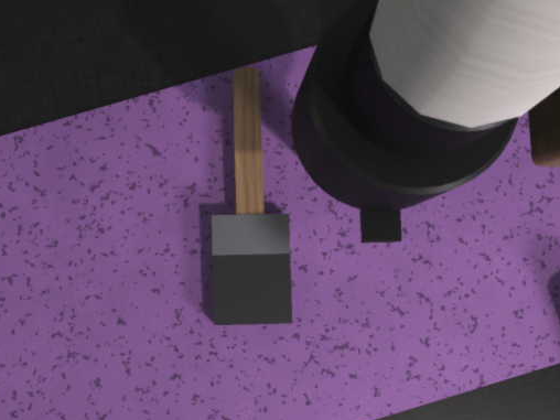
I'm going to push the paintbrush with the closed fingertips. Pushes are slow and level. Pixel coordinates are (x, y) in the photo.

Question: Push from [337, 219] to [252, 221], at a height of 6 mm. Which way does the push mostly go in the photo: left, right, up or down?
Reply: left

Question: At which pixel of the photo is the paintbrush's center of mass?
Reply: [249, 221]

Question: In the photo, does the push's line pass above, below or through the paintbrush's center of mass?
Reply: Through it

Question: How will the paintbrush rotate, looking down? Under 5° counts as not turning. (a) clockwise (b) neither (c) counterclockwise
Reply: b
